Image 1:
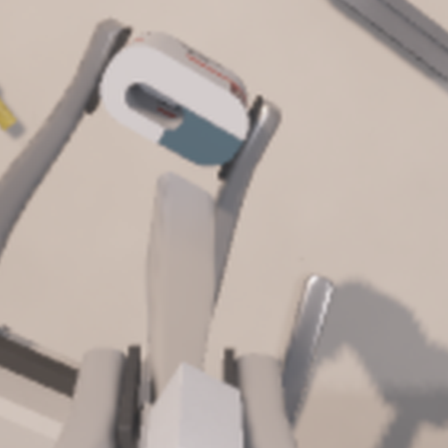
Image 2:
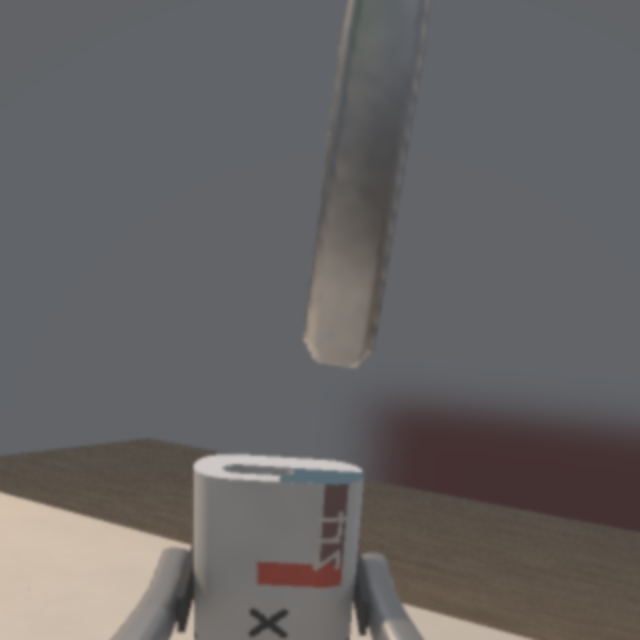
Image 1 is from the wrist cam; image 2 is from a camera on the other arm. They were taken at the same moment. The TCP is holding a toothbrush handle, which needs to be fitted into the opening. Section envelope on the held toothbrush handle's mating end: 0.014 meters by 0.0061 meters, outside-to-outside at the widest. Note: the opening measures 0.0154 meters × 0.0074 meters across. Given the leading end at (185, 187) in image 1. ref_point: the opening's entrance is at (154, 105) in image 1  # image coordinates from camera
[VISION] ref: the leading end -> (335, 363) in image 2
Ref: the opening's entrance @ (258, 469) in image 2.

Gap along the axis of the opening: 24.6 mm
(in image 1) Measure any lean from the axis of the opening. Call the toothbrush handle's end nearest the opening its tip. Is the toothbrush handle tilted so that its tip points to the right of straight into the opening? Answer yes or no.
no
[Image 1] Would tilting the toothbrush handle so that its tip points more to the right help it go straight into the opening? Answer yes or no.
yes
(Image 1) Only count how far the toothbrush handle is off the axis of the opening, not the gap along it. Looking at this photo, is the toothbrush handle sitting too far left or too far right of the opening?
It's sitting too far right.
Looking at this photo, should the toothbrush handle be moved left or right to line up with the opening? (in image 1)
It should be moved left.
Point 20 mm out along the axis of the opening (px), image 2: (260, 376)
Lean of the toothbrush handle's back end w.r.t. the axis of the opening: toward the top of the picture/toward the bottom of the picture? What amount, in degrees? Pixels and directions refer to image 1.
6 degrees down
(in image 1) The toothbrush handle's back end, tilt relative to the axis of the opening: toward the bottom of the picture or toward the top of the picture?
Down
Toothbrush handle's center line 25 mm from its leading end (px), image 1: (183, 226)
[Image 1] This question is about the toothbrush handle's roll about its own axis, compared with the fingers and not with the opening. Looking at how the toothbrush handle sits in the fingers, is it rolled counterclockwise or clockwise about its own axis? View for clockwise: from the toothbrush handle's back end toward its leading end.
Clockwise
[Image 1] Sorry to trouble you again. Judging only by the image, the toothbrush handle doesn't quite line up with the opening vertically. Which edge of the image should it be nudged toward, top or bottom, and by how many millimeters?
Top, 15.1 mm
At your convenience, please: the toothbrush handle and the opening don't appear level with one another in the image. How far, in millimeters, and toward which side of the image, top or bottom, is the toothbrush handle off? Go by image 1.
Toward the bottom, 15.1 mm
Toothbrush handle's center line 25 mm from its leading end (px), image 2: (356, 224)
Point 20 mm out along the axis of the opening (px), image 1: (146, 118)
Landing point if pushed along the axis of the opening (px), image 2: (327, 485)
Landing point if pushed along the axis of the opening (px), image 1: (191, 166)
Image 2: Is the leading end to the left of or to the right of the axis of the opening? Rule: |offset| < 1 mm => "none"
Right
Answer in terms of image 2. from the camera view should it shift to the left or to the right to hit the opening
to the left
